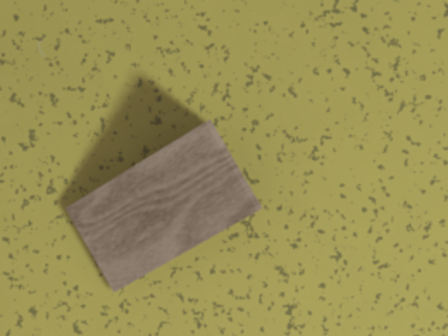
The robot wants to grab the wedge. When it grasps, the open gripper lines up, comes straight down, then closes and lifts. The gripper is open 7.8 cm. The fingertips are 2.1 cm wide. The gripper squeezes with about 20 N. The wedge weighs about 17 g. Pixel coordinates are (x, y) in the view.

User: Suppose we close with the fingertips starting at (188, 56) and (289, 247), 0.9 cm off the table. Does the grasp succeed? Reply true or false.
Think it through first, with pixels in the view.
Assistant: Way in: clear.
The fingers overlap it by 1.3 cm from their tips.
Width at the pads: 3.6 cm
Once gripped, the pads press on it head-on.
Weight: about 17 g
Center of mass: (180, 197), 2.1 cm horizontally from the middle of where it's gripped
The pads can hold that.
Answer: true
